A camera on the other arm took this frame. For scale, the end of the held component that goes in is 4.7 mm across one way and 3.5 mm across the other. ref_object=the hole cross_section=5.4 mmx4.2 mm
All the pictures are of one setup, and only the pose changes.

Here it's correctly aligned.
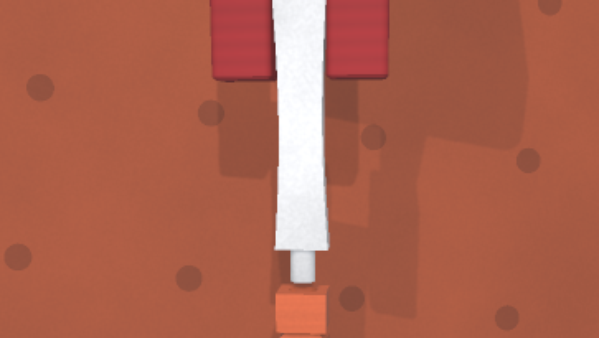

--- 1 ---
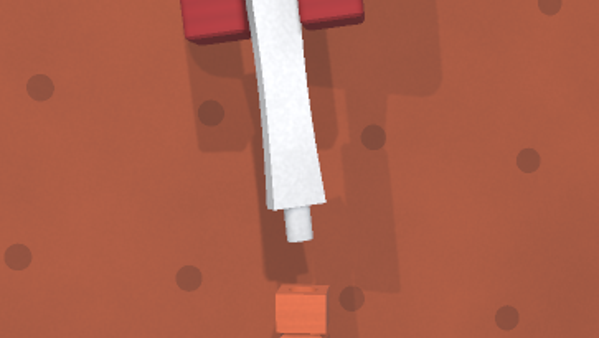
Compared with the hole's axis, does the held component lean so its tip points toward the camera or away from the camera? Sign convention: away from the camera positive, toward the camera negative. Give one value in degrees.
-1
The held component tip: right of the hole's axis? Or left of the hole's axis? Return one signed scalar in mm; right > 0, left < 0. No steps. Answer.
-0.4
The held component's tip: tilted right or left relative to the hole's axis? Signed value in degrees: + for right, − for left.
6
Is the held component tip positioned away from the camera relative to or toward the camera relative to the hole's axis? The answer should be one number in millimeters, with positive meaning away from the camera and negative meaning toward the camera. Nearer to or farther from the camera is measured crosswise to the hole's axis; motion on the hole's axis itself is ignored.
-3.5
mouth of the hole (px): (303, 289)

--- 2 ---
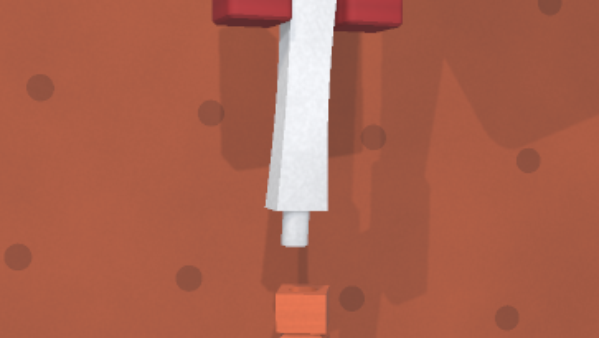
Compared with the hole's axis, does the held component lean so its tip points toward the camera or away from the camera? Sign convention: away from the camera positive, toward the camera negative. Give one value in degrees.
0
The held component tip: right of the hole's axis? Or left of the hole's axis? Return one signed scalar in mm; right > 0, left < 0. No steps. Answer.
-1.5
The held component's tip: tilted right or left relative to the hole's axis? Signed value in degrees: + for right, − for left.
-4
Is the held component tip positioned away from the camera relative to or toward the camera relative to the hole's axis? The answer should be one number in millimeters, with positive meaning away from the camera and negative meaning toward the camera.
-8.8
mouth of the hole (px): (303, 289)

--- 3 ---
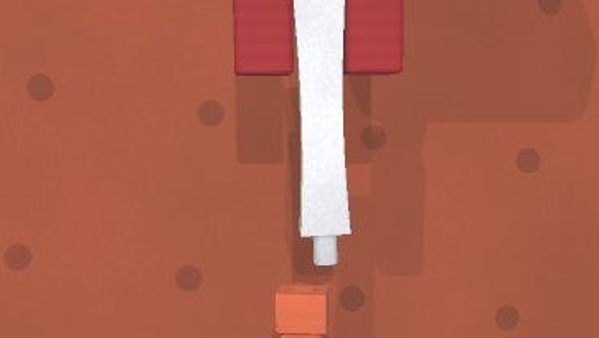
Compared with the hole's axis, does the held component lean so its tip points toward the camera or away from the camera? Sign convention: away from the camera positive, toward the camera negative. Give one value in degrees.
5
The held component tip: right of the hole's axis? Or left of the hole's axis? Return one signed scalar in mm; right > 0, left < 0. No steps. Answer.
4.4
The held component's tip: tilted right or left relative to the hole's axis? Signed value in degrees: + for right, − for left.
1
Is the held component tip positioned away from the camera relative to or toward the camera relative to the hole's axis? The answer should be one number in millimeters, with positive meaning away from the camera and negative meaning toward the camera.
10.2
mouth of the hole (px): (303, 289)

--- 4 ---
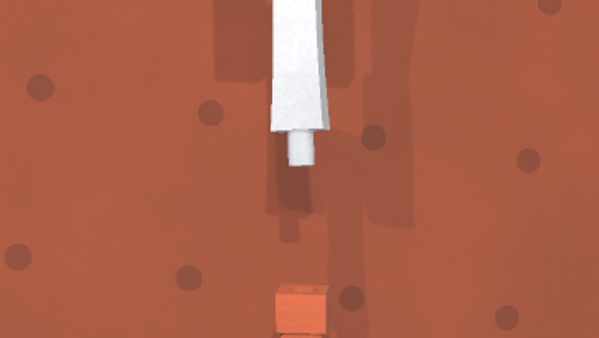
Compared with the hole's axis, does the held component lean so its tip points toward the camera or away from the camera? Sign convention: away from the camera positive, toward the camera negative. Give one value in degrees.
-5
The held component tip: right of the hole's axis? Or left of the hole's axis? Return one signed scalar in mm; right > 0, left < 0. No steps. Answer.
-0.1
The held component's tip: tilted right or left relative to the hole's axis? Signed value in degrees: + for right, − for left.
1
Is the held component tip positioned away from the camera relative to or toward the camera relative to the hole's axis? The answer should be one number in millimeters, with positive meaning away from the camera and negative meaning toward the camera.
-1.5
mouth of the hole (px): (303, 289)

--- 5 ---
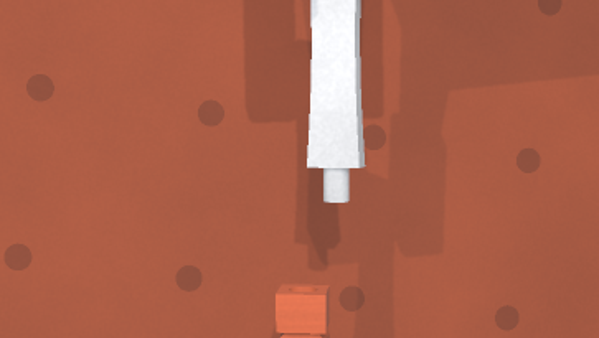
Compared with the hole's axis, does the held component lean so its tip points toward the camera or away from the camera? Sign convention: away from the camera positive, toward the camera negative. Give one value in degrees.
0
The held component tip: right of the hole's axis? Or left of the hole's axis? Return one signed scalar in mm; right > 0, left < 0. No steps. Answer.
6.3
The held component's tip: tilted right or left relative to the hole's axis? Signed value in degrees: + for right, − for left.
0
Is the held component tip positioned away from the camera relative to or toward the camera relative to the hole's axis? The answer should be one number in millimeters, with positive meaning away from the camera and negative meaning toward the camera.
-0.8
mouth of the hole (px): (303, 289)

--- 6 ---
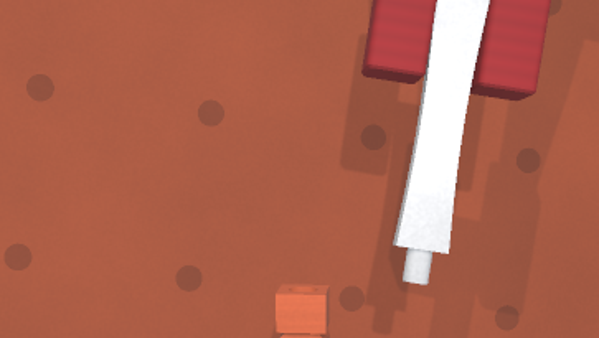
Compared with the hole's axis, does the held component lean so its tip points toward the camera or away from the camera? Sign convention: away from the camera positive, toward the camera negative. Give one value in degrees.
-8
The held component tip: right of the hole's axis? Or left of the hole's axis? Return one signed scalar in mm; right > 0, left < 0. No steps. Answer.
20.9
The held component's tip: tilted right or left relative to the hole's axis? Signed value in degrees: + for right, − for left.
-9
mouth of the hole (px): (303, 289)

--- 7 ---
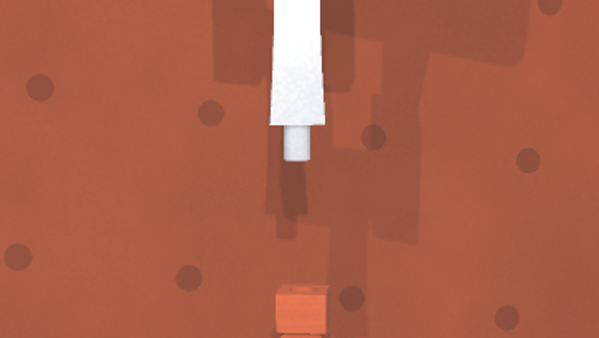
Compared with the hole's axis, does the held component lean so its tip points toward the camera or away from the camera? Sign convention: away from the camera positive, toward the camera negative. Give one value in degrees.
0
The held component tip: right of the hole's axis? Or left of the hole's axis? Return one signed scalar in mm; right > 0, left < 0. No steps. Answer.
-0.8
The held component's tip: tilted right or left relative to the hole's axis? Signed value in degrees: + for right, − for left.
0
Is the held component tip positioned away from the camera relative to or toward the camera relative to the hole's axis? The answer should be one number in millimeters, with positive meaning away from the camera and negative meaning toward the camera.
-1.7
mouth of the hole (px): (303, 289)
